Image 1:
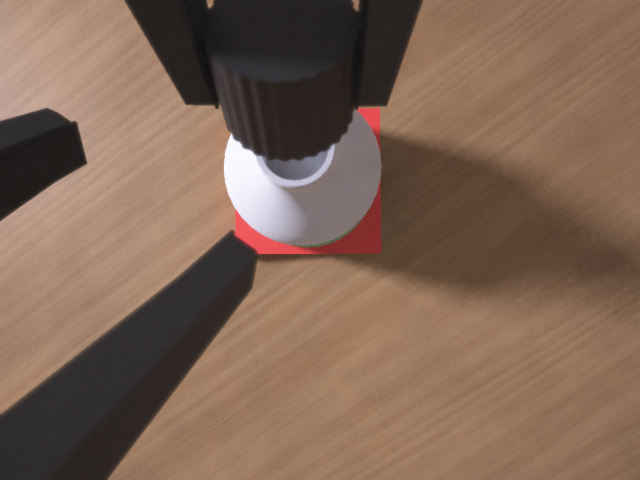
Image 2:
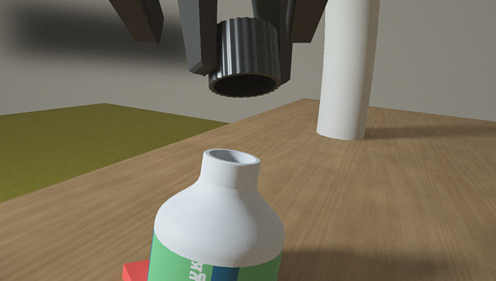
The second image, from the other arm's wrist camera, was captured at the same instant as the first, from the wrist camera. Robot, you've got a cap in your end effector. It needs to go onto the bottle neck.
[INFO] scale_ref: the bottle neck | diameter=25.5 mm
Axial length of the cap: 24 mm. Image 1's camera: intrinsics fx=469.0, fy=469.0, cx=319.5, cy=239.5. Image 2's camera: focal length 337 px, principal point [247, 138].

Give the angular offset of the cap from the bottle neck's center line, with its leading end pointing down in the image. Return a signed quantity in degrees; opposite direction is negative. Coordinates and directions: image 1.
25
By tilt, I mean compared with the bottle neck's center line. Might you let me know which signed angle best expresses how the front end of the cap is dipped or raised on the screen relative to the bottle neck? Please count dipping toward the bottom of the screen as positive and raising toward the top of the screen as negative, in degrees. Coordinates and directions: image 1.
+25°
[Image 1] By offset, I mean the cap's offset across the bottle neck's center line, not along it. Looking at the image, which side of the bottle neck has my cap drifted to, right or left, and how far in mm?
Right, 1.5 mm
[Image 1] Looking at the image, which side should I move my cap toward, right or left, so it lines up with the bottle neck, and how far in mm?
Left, 1.5 mm
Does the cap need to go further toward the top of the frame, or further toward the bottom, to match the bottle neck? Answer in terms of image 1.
Further toward the bottom
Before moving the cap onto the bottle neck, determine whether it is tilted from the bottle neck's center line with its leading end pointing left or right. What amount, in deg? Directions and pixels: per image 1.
Left, 1 degree
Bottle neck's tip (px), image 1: [294, 146]
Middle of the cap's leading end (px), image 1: [289, 108]
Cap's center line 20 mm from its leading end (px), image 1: [282, 38]
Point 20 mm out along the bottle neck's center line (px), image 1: [287, 128]
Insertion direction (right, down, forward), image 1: [0.04, 0.04, 1.00]
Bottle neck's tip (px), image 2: [232, 156]
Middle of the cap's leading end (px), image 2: [244, 86]
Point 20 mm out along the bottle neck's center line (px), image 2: [240, 111]
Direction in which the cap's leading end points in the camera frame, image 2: [0.05, 0.98, -0.20]
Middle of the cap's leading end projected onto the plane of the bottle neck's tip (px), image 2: [233, 154]
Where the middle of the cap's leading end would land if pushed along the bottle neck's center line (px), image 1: [299, 140]
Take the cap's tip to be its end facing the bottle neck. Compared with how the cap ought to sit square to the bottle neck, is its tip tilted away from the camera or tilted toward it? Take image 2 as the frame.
Toward it
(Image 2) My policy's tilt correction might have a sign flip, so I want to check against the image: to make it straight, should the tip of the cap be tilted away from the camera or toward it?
The tip should be tilted away from the camera.
